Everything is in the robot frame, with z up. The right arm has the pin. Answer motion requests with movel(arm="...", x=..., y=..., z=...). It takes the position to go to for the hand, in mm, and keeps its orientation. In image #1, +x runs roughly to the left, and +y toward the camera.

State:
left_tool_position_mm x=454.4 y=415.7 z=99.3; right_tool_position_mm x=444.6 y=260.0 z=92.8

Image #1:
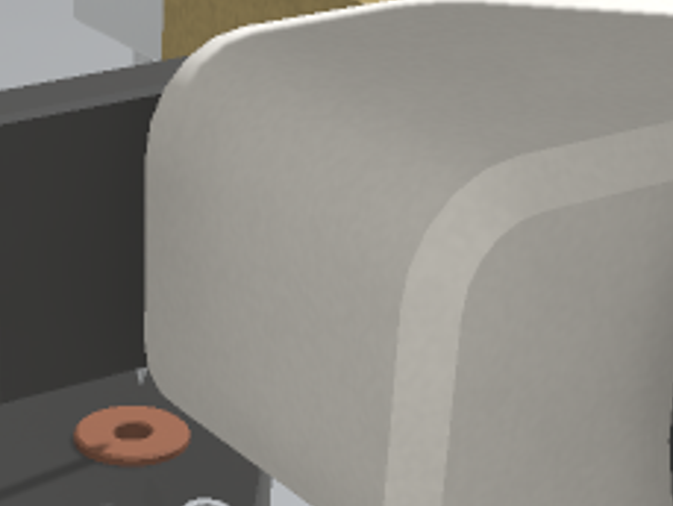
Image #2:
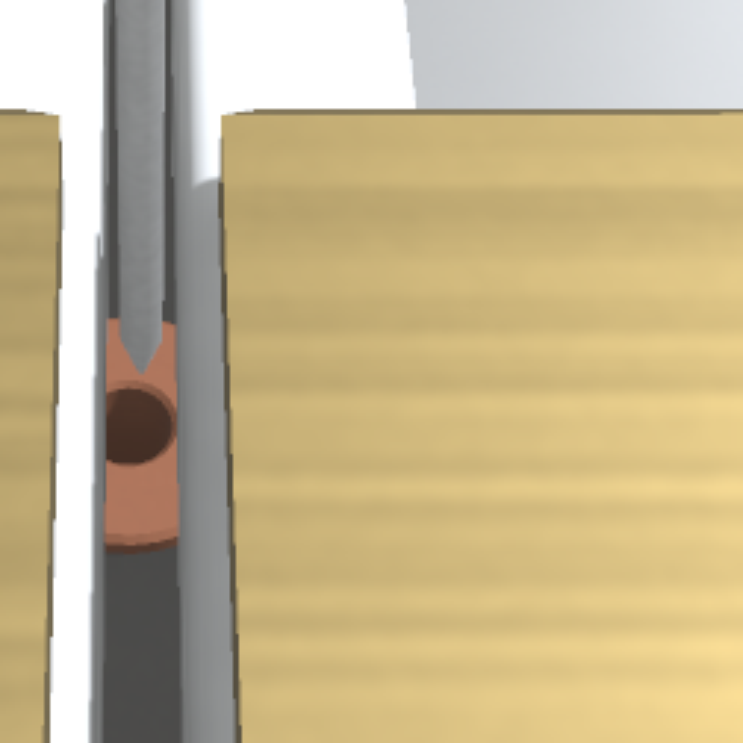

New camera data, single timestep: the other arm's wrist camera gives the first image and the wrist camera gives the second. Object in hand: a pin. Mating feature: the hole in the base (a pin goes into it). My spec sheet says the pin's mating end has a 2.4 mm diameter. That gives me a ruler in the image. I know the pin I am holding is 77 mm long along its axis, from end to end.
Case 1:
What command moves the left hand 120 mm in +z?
movel(arm="left", x=454.4, y=415.7, z=219.3)
